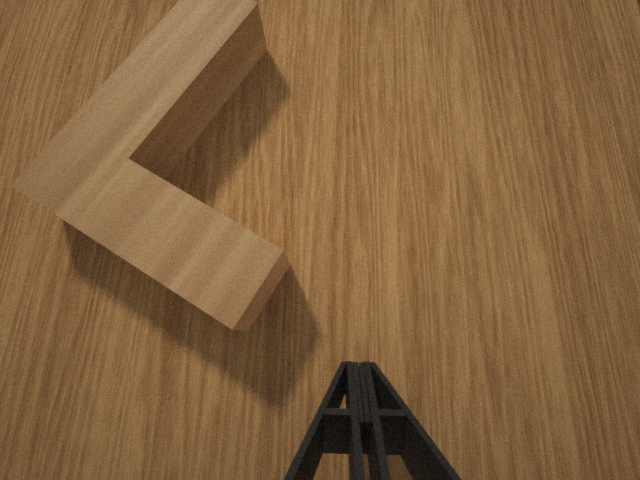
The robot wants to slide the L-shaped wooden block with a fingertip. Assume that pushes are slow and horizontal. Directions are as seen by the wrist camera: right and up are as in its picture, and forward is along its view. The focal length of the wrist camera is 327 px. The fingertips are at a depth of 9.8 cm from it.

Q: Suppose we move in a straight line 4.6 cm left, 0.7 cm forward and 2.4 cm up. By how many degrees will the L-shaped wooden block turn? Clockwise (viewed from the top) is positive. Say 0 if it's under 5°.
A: 8

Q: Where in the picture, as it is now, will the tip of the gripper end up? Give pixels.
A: (212, 293)

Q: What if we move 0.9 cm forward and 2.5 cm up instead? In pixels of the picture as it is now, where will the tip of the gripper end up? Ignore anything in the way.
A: (353, 289)

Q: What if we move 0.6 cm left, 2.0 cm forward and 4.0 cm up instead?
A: (334, 244)

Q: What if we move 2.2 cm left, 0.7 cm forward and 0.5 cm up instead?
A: (287, 351)

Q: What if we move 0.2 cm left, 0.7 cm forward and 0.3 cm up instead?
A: (347, 359)

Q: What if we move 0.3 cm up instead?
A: (357, 367)
